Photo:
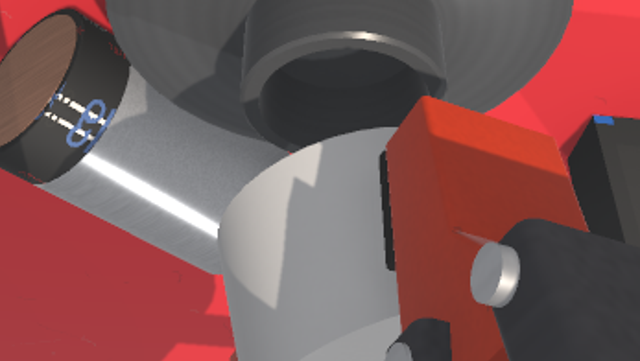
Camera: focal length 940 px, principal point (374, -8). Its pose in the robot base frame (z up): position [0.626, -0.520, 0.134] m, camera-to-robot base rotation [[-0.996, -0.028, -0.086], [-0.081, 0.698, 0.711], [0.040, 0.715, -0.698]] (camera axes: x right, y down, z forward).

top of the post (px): (344, 104)
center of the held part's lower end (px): (353, 212)
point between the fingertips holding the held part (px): (375, 260)
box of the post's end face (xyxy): [244, 38, 443, 161]
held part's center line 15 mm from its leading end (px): (385, 317)
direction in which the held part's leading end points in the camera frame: [-0.27, -0.69, 0.67]
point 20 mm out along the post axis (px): (347, 228)
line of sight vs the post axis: 52.5°
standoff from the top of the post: 17.3 mm

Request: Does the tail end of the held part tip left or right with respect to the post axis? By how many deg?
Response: right, 13.3°

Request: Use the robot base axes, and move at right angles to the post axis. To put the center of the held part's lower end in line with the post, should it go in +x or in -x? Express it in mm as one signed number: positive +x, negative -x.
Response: 0.9

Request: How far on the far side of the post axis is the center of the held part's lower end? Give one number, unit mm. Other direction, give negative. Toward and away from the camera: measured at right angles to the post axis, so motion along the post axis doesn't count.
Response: 0.5

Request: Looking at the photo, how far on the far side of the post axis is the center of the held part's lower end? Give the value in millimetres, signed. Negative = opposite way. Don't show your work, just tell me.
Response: 0.5

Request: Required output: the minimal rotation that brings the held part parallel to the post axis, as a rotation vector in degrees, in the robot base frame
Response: [-1, 13, 0]

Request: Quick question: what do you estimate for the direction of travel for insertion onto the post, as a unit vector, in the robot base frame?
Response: [0.00, 0.00, -1.00]

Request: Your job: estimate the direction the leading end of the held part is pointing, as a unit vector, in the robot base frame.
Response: [0.23, 0.02, -0.97]

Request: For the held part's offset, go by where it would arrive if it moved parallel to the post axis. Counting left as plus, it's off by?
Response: -0.8 mm

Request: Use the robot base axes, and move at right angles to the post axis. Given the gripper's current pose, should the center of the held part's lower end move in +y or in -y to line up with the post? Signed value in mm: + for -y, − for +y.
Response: 0.5
